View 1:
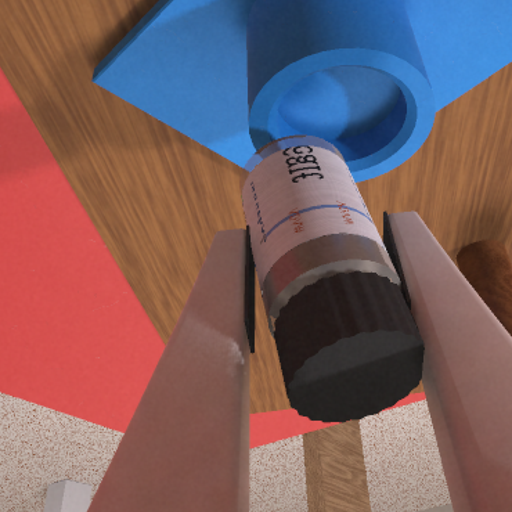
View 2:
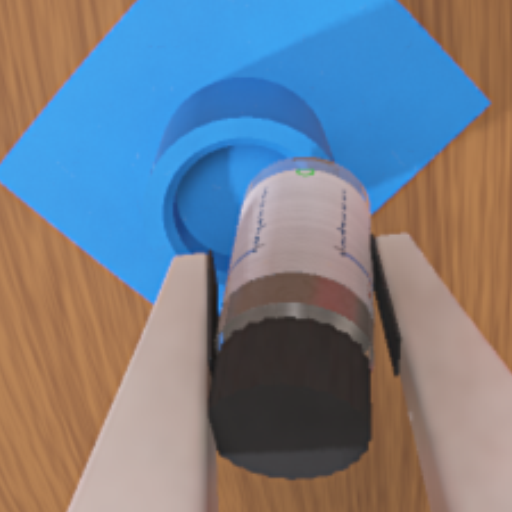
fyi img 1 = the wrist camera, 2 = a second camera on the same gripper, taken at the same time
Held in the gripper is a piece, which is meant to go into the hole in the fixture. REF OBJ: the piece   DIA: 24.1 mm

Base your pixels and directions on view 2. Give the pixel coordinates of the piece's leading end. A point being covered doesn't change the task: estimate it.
(307, 204)
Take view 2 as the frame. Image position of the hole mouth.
(244, 216)
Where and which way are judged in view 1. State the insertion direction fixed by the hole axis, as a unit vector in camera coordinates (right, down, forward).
[-0.11, -0.76, 0.64]
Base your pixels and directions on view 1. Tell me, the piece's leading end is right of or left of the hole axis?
Left
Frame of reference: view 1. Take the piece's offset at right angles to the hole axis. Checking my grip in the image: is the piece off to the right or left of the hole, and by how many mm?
Left, 13 mm
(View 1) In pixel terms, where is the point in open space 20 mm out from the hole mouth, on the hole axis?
(354, 192)
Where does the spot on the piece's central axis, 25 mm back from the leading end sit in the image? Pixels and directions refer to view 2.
(299, 293)
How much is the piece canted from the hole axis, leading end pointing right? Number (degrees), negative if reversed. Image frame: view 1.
-9.0
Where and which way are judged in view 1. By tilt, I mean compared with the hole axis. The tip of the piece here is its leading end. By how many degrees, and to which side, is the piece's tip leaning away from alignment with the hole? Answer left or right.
9.0 degrees, left
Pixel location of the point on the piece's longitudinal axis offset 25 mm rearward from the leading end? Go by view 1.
(317, 252)
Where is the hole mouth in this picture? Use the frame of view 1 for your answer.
(343, 124)
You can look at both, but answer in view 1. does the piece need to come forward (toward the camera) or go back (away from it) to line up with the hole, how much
forward, 5 mm
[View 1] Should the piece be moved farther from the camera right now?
No
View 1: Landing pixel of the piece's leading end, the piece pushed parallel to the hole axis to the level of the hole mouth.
(289, 146)
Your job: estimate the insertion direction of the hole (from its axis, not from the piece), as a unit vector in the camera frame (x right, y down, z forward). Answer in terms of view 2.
[-0.09, -0.40, 0.91]
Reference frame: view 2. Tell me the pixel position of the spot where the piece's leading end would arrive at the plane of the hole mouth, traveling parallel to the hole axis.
(303, 186)
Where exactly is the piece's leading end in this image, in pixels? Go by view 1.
(292, 175)
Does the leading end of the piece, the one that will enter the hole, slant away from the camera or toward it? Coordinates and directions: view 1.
away
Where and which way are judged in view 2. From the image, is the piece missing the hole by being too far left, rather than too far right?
No
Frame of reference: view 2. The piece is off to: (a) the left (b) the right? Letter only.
b
